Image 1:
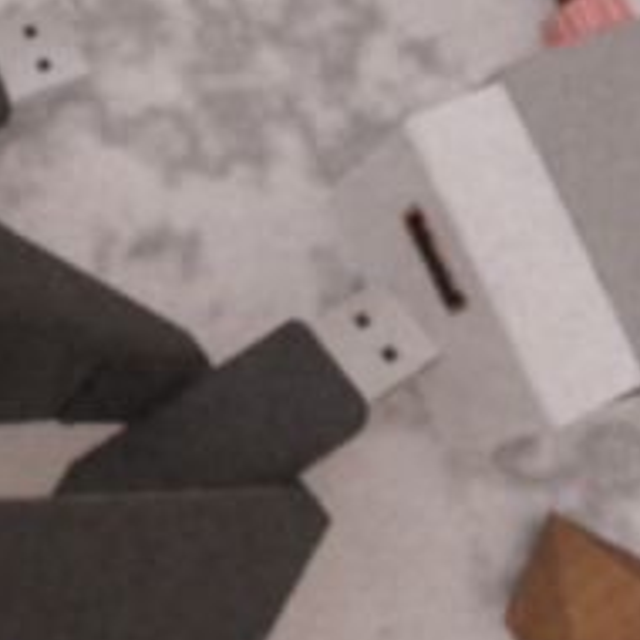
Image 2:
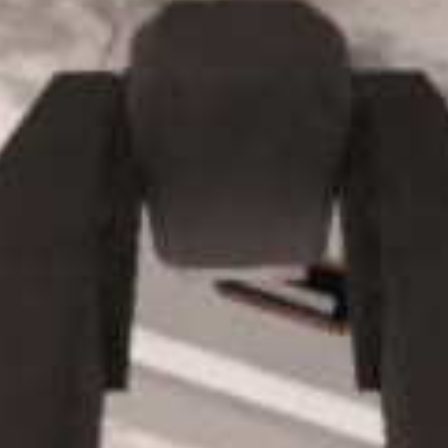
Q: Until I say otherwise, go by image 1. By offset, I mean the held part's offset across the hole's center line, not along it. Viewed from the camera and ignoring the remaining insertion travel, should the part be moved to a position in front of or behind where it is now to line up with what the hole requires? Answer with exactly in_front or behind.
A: behind
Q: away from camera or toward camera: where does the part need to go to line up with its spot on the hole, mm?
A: away from camera, 1 mm
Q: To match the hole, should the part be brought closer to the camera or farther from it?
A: Farther
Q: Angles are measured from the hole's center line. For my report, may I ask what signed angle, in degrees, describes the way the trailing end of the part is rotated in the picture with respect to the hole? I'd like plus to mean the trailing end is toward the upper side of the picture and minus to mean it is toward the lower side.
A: -7°
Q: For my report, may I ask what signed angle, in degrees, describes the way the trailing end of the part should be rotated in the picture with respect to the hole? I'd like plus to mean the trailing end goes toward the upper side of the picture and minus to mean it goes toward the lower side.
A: +7°
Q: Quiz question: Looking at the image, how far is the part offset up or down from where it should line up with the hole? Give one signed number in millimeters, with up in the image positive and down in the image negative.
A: -6 mm
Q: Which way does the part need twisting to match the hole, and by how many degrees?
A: Clockwise, 17°
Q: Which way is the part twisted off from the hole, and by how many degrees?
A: Counterclockwise, 17°
